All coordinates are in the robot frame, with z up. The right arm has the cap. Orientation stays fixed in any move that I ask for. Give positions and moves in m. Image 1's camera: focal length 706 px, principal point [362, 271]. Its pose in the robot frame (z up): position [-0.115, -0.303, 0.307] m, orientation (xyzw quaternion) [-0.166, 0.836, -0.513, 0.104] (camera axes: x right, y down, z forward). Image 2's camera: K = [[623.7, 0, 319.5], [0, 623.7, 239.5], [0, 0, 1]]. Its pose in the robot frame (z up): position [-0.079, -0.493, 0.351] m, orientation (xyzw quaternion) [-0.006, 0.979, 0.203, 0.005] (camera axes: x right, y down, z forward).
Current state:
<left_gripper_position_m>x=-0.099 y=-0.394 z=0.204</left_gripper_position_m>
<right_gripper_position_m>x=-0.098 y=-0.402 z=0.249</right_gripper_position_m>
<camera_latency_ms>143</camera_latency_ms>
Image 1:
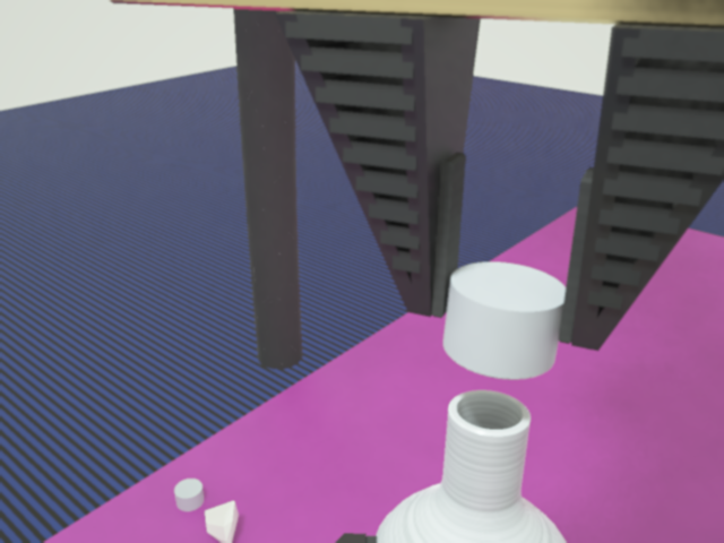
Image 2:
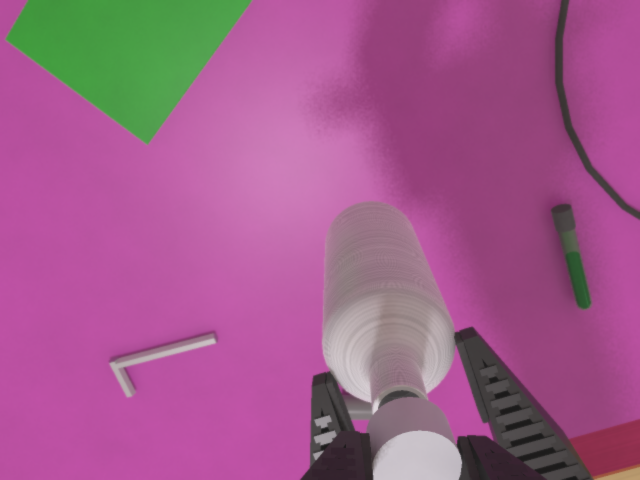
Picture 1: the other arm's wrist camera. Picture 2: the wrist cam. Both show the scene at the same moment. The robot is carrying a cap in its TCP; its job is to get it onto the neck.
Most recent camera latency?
143 ms
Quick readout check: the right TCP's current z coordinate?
0.249 m
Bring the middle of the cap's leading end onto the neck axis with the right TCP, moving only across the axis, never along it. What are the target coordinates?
x=-0.098 y=-0.400 z=0.249
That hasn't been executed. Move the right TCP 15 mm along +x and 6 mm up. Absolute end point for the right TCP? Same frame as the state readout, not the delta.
x=-0.083 y=-0.402 z=0.255
